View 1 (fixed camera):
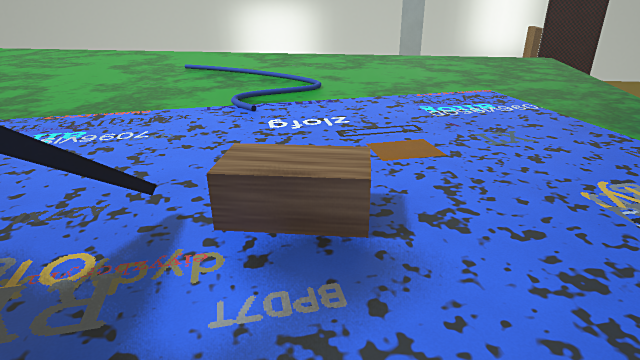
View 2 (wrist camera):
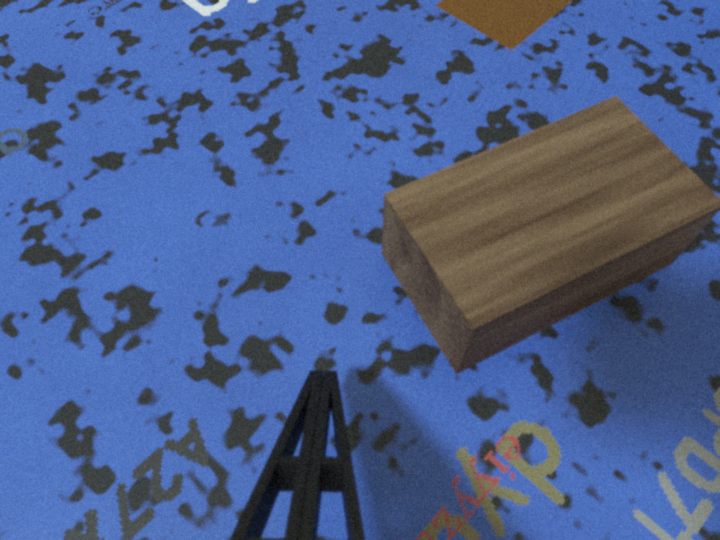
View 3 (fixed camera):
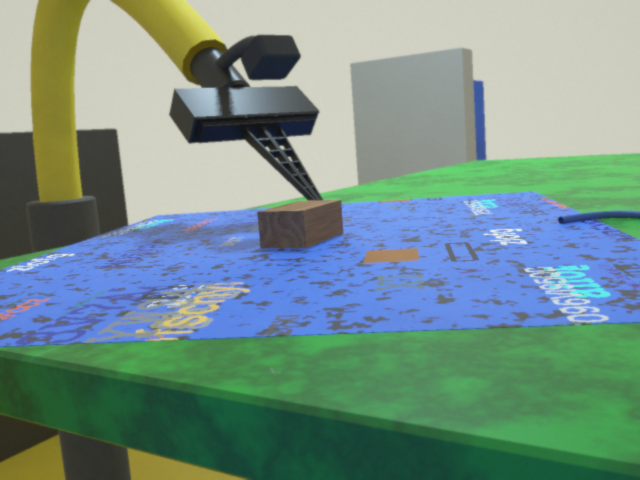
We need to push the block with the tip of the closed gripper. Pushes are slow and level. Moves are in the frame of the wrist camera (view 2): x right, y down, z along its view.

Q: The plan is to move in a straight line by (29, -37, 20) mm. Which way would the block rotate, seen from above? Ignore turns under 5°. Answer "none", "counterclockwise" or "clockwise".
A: clockwise

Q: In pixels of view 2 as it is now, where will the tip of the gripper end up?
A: (446, 218)

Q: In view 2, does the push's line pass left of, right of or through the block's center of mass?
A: Left of it

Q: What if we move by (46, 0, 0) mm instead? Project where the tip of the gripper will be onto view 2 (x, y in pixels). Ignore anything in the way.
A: (536, 380)

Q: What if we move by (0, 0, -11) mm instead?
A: (320, 390)

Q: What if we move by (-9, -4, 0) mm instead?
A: (282, 361)

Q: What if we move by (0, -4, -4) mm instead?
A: (322, 364)
